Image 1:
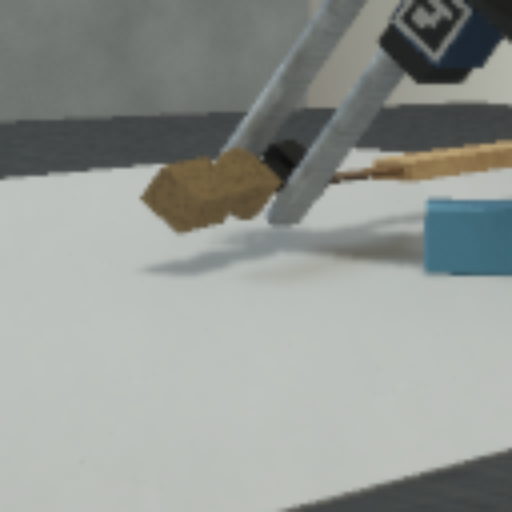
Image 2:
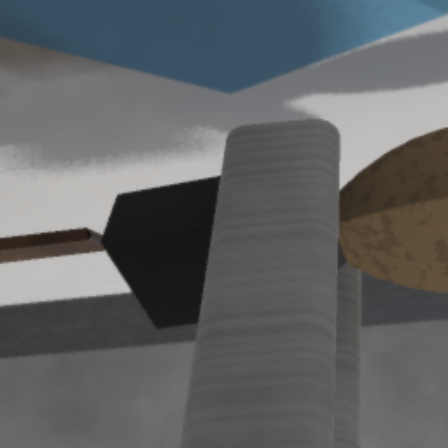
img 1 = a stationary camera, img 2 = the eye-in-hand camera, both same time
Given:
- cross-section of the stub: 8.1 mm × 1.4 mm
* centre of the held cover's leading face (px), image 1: [306, 168]
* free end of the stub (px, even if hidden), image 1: [312, 181]
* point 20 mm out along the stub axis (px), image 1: [266, 187]
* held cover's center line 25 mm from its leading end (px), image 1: [263, 178]
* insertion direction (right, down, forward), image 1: [0.53, -0.13, 0.84]
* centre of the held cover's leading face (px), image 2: [136, 263]
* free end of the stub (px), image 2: [102, 238]
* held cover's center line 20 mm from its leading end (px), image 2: [305, 235]
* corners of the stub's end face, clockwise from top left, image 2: [89, 227], [113, 238], [114, 249], [90, 239]
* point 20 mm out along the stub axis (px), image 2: [276, 217]
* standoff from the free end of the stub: 4.0 mm
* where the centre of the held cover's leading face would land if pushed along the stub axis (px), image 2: [101, 267]
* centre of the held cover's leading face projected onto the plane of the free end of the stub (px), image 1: [315, 167]
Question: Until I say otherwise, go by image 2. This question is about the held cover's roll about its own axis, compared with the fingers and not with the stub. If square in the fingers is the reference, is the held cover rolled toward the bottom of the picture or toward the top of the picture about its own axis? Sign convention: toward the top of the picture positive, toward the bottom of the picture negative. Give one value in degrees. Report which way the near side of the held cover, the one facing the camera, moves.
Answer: -1
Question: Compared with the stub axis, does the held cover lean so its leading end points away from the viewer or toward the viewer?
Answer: away
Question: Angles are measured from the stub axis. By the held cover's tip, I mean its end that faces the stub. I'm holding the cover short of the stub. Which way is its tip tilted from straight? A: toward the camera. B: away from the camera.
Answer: B
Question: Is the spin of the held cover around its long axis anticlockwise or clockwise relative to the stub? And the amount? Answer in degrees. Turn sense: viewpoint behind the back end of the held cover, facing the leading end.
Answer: 38° clockwise
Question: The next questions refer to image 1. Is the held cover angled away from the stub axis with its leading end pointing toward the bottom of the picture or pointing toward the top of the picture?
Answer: up
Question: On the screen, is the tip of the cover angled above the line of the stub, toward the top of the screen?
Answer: Yes
